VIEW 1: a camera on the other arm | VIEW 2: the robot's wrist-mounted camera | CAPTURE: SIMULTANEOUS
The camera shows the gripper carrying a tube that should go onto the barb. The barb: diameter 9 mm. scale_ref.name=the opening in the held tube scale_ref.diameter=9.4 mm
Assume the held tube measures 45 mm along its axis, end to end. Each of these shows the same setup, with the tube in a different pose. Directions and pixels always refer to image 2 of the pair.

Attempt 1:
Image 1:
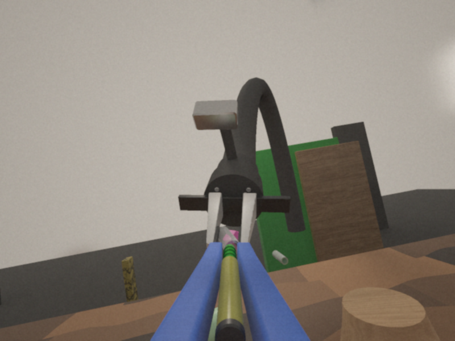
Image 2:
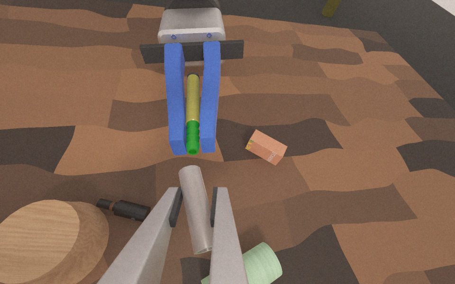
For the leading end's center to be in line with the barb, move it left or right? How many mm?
right, 2 mm
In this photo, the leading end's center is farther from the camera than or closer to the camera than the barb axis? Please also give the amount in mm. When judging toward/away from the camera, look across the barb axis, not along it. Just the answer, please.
farther, 4 mm
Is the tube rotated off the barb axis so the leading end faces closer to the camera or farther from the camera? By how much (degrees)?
closer, 1°

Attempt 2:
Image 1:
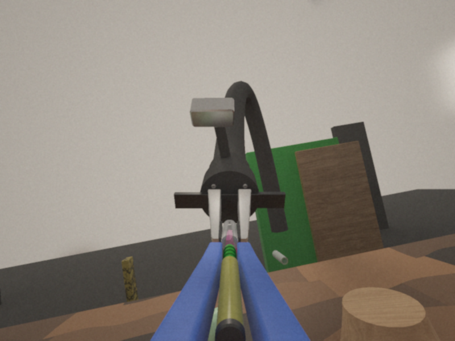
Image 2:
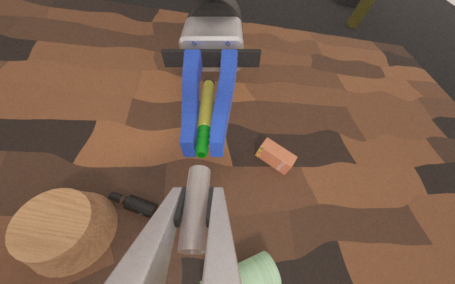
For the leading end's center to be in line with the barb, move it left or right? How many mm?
0 mm
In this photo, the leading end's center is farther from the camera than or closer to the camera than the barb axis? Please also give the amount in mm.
0 mm
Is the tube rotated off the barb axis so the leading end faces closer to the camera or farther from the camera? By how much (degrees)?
0°

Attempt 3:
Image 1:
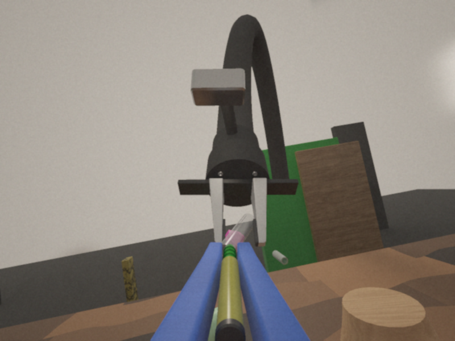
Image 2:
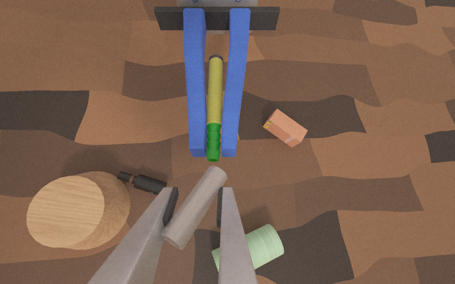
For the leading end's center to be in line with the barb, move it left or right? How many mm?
left, 3 mm
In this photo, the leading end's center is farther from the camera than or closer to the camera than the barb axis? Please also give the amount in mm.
farther, 4 mm
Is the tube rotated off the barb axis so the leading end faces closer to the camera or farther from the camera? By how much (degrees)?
farther, 19°
